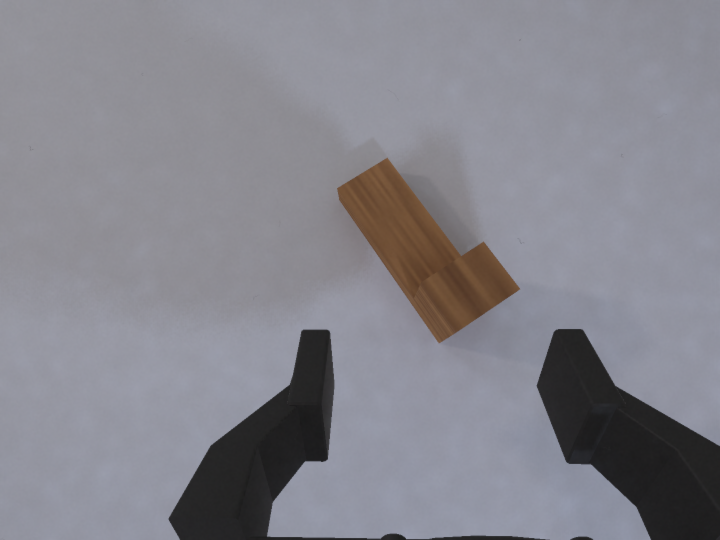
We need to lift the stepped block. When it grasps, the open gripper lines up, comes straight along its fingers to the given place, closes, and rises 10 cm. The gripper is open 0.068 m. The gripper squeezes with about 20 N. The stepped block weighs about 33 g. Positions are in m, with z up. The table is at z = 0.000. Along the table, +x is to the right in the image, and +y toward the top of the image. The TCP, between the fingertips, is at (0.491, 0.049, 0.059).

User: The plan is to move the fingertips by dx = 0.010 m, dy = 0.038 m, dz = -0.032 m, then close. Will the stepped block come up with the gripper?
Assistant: Yes

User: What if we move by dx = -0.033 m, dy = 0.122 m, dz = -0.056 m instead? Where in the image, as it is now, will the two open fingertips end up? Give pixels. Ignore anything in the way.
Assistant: (283, 127) and (413, 125)
